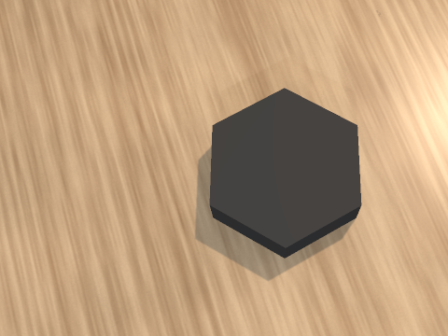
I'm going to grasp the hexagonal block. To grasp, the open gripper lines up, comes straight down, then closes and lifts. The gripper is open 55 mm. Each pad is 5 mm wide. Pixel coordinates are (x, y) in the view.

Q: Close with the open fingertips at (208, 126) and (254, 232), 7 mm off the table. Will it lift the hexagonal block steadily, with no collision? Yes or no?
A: No
